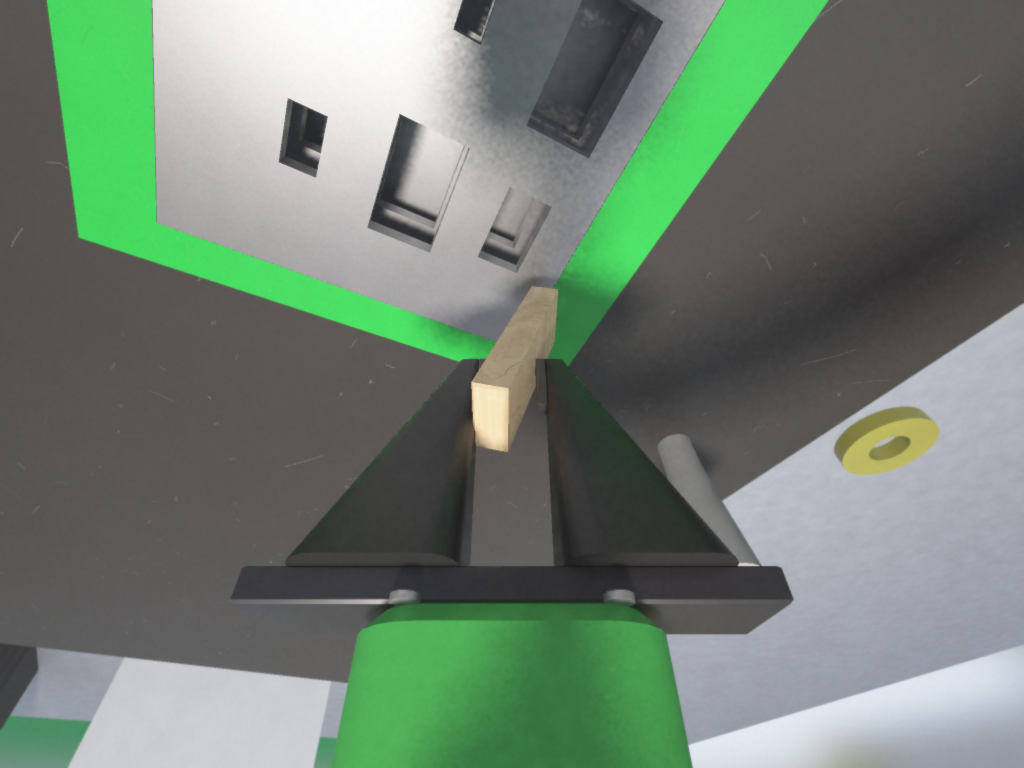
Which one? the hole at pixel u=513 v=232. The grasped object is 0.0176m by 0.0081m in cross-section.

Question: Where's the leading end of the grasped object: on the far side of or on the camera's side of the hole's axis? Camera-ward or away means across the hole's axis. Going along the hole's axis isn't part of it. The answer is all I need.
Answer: far side

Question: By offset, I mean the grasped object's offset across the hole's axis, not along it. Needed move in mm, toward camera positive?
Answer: 22.5 mm

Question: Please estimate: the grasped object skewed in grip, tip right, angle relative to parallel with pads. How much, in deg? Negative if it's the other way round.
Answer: 16

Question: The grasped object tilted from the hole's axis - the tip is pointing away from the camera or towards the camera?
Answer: away

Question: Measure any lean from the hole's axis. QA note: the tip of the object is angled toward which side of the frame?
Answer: Right

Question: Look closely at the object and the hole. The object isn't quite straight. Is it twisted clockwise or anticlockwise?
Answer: anticlockwise

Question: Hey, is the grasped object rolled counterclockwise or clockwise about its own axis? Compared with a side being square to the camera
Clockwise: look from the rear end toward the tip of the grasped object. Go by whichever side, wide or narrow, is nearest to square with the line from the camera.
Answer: counterclockwise
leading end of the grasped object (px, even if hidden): (543, 313)
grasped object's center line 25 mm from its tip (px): (524, 352)
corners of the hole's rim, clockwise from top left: (509, 186), (552, 207), (516, 273), (477, 257)
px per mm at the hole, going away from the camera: 3.2
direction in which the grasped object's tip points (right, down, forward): [0.27, -0.54, 0.80]
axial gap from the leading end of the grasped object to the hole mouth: 11.3 mm
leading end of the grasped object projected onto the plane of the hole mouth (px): (540, 294)
